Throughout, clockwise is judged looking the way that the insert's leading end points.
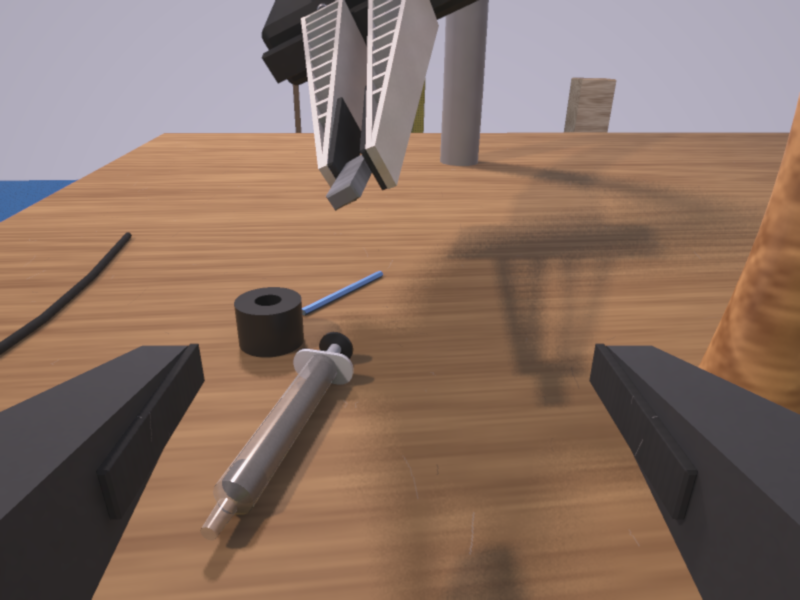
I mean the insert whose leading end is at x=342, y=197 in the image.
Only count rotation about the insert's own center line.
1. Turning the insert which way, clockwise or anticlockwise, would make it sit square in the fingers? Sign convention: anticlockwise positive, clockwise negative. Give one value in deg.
7

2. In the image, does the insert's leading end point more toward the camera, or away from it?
toward
